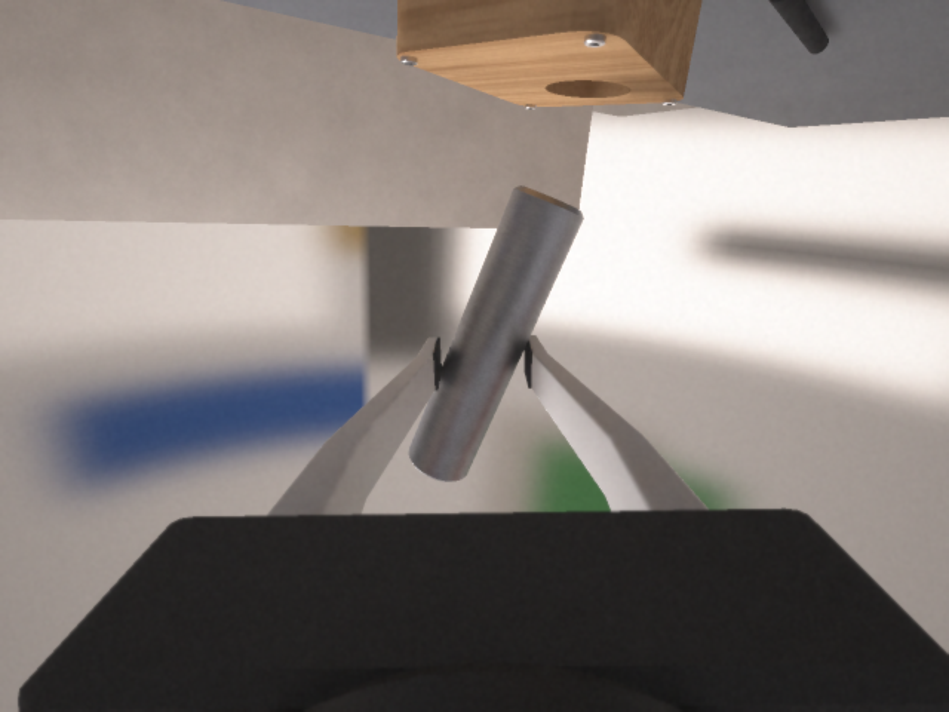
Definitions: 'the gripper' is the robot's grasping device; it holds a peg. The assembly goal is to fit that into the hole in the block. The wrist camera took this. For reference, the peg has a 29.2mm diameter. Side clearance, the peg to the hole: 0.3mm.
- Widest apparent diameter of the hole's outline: 85 px
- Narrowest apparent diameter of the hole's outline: 18 px
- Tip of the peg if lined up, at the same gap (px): (573, 199)
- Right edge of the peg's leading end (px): (581, 211)
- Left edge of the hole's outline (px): (545, 88)
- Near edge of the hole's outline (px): (589, 80)

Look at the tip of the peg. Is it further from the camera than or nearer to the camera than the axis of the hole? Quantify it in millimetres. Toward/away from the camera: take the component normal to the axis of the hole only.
Unclear from this view: probably between 7.0 mm nearer and 3.0 mm further. I'd look again from closer, or from another side.
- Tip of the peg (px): (550, 198)

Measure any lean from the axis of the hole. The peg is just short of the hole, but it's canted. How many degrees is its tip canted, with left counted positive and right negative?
-18°

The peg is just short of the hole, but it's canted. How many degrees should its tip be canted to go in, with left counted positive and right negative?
+18°

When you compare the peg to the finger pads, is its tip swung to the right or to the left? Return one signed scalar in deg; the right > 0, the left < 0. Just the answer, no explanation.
23
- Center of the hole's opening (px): (587, 89)
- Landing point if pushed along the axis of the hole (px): (563, 86)
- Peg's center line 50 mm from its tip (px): (499, 317)

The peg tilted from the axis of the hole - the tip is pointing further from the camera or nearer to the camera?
Further
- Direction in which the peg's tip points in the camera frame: [0.37, -0.88, -0.31]
